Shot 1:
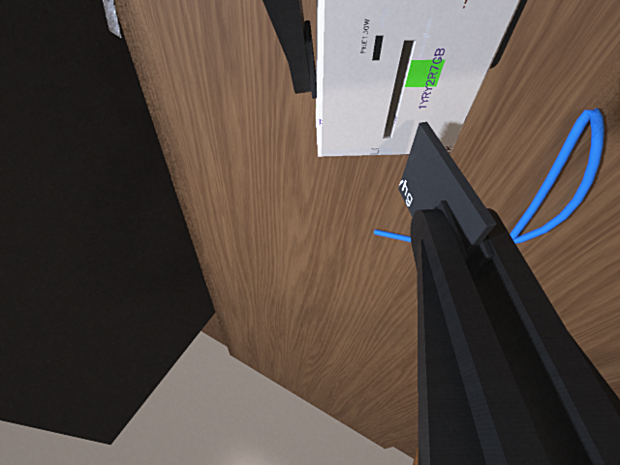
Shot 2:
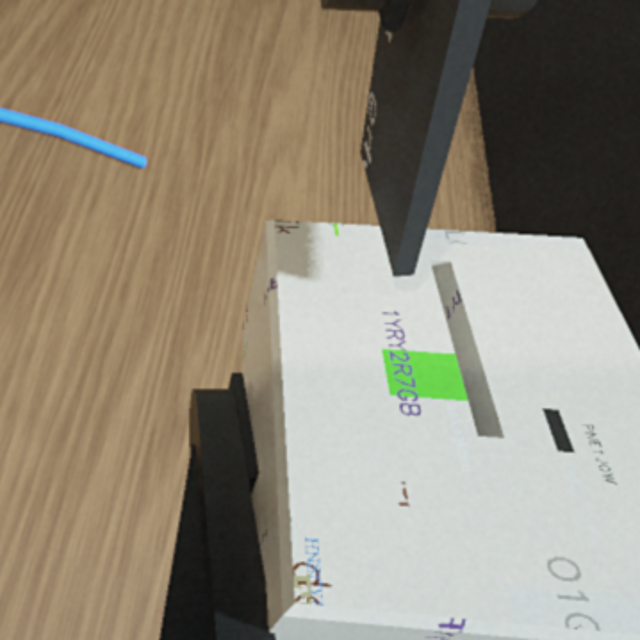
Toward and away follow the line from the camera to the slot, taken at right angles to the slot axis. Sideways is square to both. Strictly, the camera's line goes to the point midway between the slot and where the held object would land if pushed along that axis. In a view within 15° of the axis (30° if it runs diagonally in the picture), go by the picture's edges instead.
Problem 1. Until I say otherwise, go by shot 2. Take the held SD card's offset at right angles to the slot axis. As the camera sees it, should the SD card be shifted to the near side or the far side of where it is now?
the near side
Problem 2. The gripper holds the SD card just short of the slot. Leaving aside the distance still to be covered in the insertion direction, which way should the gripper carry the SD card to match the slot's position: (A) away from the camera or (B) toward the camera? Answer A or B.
B
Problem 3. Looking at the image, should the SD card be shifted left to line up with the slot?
No
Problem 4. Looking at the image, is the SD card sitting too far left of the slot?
Yes
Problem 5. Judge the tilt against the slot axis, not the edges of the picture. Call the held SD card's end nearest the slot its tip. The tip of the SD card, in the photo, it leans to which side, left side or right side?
right
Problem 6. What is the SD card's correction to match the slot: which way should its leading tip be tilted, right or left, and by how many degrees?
Left, 10 degrees
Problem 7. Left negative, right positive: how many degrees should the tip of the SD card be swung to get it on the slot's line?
-10°
